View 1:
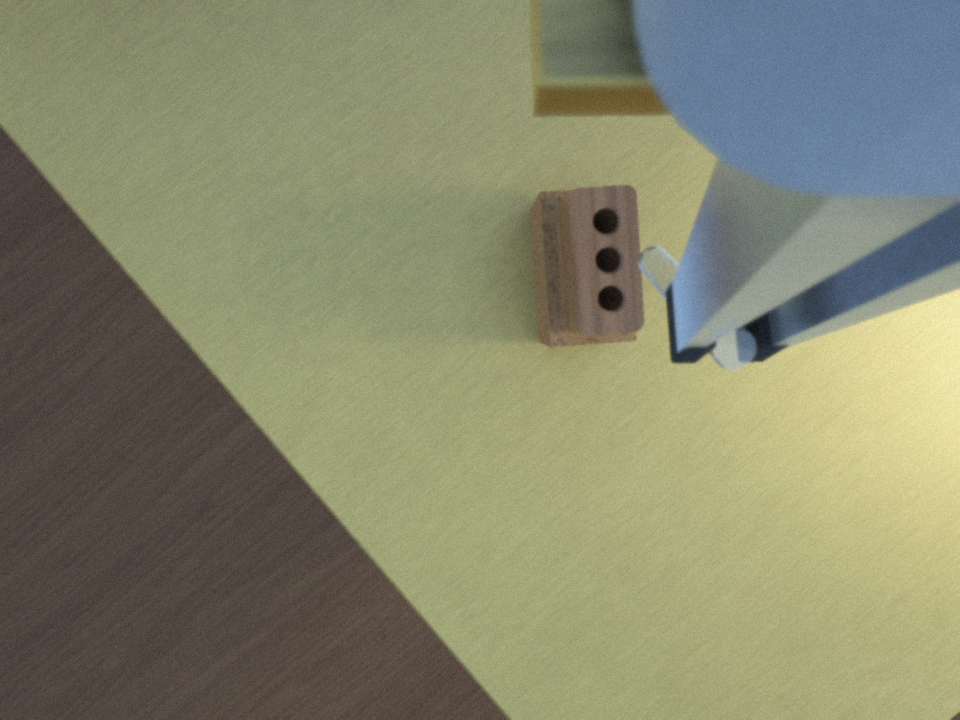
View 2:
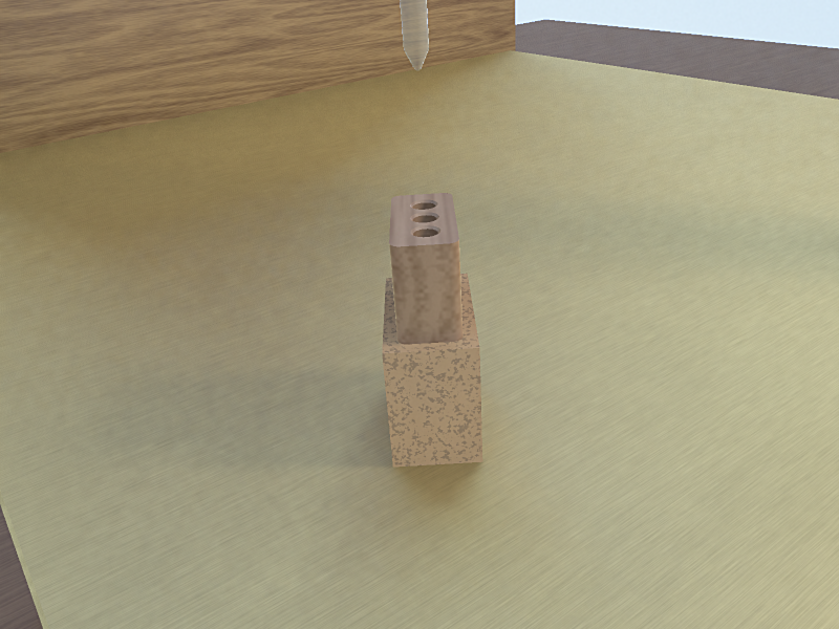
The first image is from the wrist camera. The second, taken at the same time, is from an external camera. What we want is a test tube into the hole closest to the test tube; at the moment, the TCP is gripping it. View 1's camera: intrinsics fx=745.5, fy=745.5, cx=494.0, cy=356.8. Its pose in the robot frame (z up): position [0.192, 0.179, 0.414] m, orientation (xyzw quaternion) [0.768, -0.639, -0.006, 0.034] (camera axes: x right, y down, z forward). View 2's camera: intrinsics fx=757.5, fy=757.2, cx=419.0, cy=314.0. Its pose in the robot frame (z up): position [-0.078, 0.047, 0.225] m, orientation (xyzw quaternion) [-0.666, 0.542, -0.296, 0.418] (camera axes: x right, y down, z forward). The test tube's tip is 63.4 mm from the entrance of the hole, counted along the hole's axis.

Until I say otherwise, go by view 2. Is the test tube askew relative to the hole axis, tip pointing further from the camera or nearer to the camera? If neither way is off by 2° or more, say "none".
further

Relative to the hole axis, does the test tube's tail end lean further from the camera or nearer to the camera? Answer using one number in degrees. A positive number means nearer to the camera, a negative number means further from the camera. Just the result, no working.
19

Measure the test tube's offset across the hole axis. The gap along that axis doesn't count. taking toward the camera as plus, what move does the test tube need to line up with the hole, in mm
-2.6 mm

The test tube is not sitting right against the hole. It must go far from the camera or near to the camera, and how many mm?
Far from the camera, by 2.6 mm.

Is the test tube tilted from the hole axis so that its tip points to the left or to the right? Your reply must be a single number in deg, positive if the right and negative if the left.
0

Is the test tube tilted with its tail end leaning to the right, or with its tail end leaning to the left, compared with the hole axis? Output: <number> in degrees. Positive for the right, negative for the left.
0
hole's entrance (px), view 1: [608, 259]
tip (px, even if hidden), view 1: [646, 253]
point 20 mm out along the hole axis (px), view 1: [618, 256]
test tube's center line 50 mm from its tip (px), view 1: [690, 302]
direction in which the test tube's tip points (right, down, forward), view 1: [-0.05, -0.39, 0.92]
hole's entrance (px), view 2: [424, 217]
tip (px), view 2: [417, 69]
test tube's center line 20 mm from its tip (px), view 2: [414, 20]
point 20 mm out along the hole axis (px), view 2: [422, 173]
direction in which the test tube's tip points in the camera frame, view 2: [0.06, 0.67, 0.74]
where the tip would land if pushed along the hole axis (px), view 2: [426, 219]
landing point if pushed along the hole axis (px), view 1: [610, 265]

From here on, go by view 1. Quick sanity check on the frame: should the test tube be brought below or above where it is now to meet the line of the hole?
Above

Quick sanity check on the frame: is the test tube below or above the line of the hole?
Below
